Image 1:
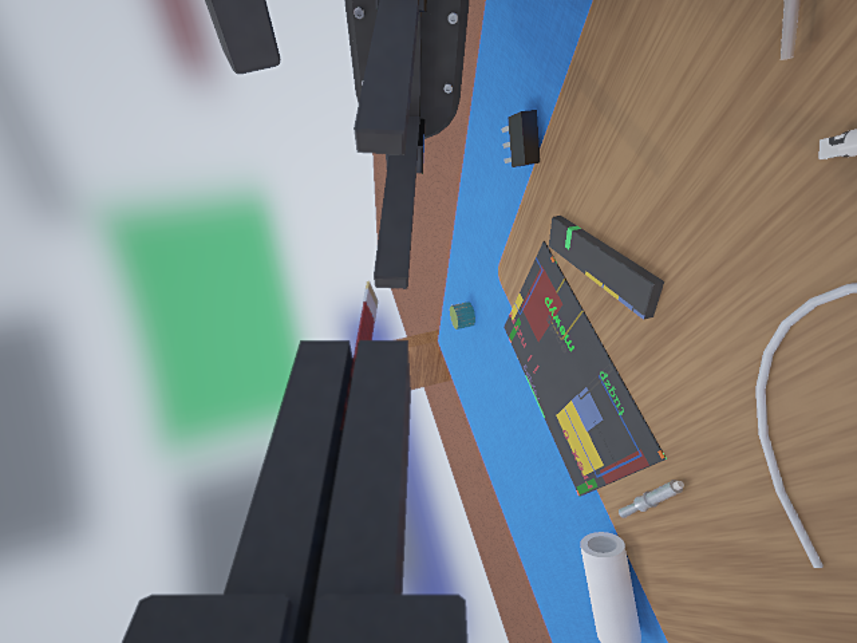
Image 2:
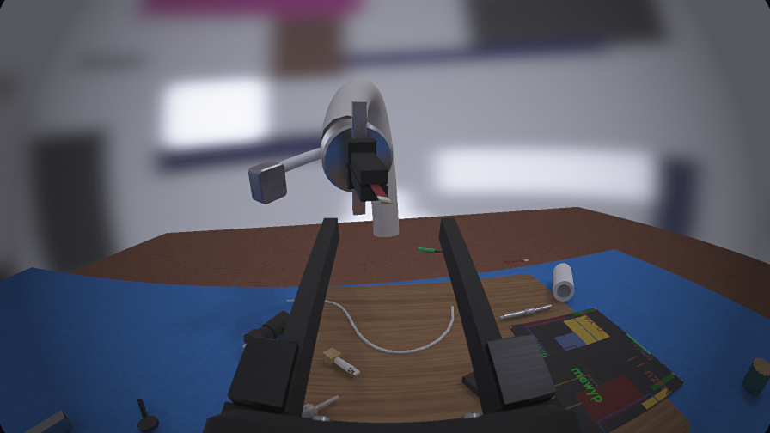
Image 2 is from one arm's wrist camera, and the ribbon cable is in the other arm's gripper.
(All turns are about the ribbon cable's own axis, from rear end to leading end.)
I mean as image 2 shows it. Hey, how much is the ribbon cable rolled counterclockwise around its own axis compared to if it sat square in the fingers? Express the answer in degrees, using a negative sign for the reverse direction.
-14

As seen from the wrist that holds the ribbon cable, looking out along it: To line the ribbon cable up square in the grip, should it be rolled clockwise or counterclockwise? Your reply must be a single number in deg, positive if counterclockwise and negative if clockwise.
-14

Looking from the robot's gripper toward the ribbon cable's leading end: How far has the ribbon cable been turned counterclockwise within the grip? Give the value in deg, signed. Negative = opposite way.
14
